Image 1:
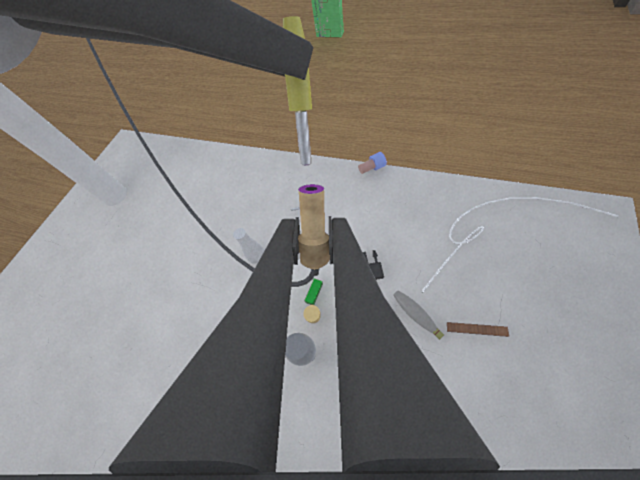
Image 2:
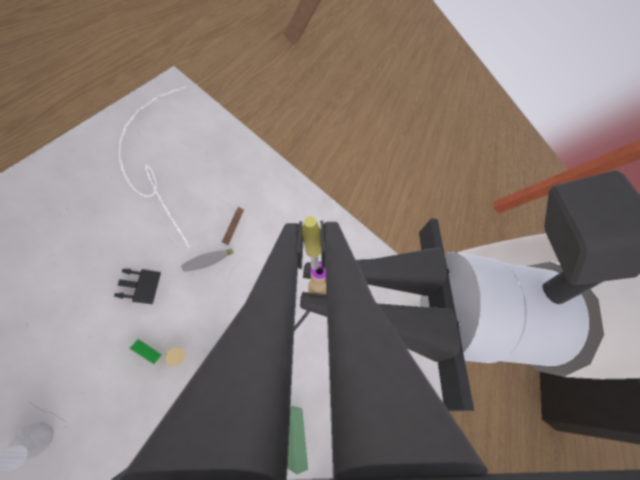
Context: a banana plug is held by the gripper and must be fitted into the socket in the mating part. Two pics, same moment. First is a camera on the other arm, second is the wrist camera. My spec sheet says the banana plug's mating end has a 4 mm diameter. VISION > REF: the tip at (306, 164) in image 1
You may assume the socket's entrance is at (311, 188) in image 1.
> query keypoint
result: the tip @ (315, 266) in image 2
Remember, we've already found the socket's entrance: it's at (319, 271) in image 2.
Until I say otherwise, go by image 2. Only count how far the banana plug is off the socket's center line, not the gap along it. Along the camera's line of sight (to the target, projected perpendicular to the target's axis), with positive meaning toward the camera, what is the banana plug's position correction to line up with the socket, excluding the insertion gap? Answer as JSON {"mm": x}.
{"mm": -1.5}
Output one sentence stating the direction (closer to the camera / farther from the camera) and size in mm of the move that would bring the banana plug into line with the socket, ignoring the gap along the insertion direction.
Move it 1.5 mm farther from the camera.
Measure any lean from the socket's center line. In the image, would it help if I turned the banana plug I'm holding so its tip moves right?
No
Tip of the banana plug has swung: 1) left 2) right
2
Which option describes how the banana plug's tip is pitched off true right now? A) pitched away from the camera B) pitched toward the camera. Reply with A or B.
A
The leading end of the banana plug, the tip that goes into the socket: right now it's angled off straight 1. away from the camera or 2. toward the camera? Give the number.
1
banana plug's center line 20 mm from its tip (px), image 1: (300, 103)
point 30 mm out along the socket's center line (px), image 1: (306, 97)
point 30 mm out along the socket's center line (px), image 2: (322, 242)
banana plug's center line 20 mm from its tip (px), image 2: (313, 248)
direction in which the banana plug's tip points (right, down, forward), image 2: [0.03, 0.49, 0.87]
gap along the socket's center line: 8.1 mm
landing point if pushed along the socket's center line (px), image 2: (314, 273)
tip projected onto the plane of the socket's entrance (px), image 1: (307, 186)
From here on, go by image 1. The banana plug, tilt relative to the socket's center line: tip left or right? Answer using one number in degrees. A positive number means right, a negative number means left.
+3
